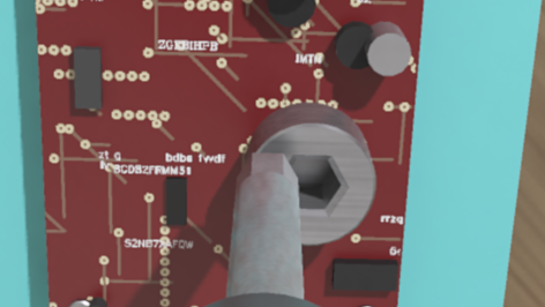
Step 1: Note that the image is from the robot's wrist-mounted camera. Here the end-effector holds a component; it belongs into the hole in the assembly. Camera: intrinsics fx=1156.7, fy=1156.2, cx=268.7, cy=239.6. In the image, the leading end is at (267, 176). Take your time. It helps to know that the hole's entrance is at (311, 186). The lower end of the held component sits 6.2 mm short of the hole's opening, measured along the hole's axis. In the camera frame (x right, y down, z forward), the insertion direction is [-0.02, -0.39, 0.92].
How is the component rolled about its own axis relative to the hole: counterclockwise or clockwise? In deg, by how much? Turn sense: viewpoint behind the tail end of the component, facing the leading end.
Counterclockwise, 1 degree
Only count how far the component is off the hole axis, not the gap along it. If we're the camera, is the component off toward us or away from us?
toward us
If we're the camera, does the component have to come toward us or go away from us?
away from us
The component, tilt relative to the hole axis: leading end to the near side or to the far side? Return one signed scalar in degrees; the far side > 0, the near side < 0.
0
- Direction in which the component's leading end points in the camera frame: [0.01, -0.39, 0.92]
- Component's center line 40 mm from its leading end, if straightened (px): (274, 297)
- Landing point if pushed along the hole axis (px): (266, 162)
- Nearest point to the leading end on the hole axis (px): (313, 201)
